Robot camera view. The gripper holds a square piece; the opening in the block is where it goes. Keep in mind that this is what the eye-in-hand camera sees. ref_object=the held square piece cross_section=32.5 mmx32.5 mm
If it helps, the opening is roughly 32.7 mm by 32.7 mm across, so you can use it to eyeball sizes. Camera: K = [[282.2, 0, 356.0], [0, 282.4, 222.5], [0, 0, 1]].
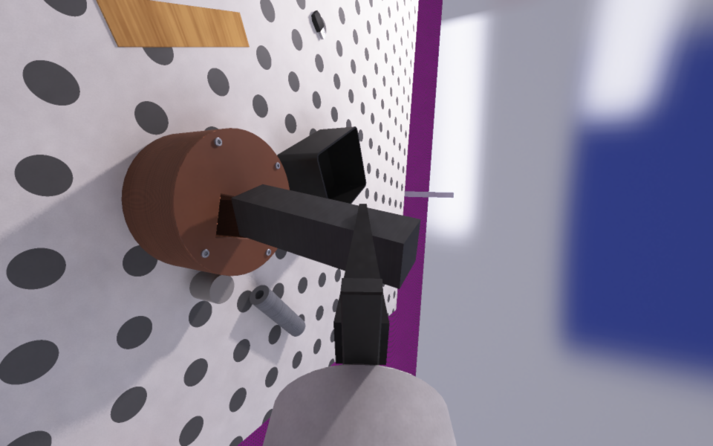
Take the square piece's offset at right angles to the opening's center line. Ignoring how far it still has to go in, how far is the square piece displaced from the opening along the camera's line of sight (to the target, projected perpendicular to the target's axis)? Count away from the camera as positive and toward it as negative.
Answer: +3 mm
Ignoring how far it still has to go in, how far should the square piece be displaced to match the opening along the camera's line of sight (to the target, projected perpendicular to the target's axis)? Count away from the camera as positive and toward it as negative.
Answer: -3 mm
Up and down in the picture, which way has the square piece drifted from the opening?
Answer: Up
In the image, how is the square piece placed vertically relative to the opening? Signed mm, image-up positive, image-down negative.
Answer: +8 mm
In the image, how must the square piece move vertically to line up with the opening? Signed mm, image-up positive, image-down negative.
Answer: -8 mm
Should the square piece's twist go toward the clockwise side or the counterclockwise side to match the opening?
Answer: clockwise
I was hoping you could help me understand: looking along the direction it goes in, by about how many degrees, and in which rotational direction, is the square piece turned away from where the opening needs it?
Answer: 30° counterclockwise
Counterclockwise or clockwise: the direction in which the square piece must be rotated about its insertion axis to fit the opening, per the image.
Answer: clockwise
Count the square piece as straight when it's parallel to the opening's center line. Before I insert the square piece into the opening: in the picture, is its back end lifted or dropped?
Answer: Dropped
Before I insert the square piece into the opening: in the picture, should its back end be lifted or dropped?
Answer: Lifted
